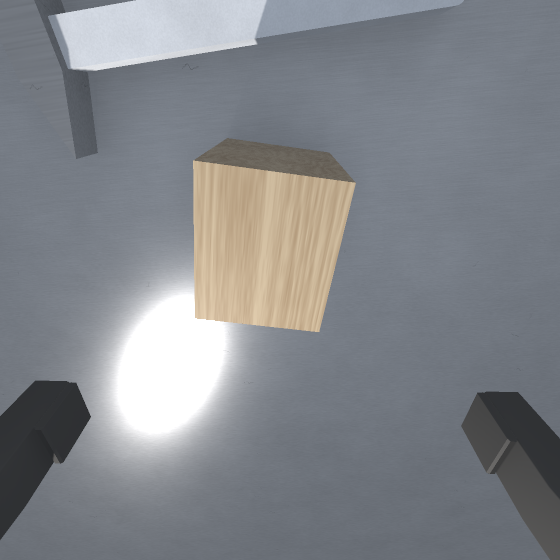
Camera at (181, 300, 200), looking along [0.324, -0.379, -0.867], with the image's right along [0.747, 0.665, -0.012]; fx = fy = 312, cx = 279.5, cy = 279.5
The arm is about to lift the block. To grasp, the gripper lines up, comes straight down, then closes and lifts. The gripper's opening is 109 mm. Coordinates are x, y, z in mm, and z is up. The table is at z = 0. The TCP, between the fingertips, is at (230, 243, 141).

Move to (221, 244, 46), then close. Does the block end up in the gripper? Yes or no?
Yes

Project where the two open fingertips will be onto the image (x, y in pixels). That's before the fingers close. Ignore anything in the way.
(167, 244) and (369, 249)

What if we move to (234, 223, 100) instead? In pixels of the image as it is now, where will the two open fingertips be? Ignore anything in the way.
(127, 347) and (381, 353)

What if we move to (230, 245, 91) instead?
(152, 299) and (410, 305)

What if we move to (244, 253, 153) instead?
(128, 445) and (556, 455)

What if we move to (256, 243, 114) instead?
(187, 372) and (469, 379)
